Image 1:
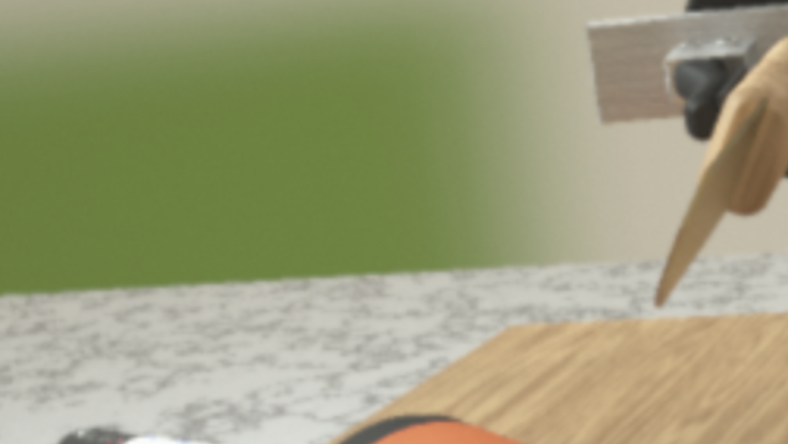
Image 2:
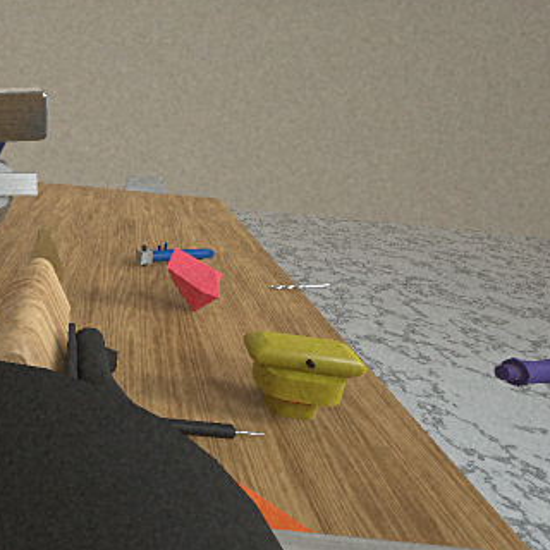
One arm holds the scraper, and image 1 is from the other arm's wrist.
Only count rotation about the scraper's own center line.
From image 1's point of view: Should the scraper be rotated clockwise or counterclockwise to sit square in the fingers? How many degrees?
counterclockwise, 28°
